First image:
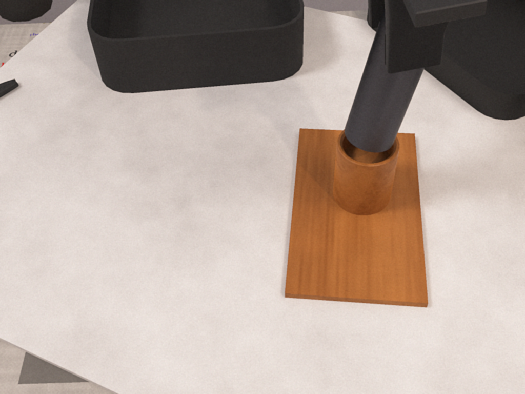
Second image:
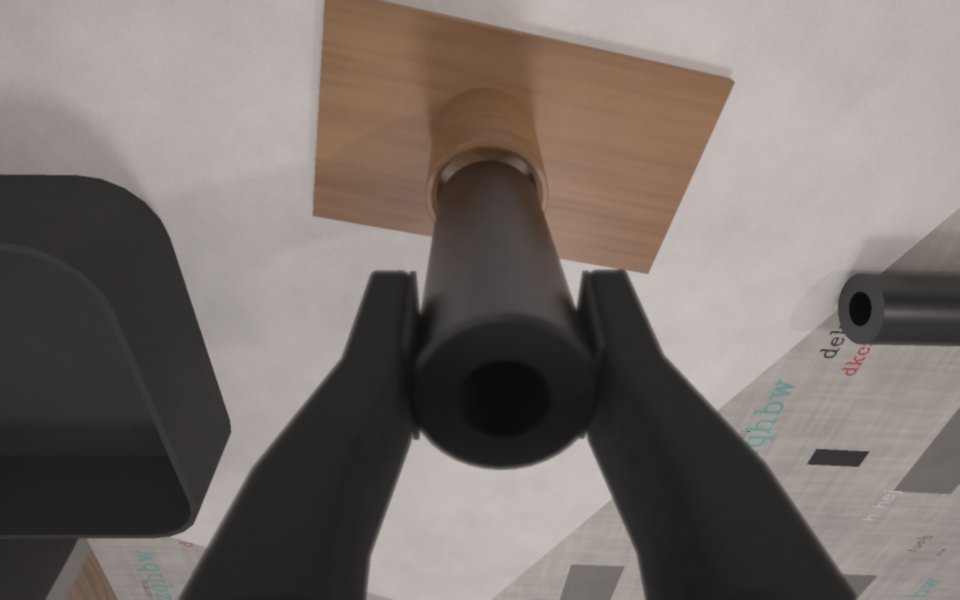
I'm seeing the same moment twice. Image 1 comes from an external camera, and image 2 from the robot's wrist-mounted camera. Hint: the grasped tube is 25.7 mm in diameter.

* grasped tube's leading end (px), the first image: (369, 134)
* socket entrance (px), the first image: (368, 143)
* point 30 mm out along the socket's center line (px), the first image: (374, 98)
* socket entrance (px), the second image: (487, 198)
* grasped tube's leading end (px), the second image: (488, 211)
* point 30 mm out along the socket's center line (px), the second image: (490, 262)
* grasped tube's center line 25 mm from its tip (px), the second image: (491, 248)
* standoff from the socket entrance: 6 mm
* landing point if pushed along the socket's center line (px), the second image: (487, 199)
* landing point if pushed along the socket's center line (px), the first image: (368, 143)

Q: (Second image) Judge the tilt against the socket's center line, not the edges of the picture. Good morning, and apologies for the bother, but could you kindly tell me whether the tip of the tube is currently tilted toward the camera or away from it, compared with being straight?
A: Away

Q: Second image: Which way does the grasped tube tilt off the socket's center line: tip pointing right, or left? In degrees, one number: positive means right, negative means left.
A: -0.6

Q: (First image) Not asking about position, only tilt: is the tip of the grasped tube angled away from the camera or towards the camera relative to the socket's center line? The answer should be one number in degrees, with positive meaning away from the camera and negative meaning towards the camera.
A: -3.1
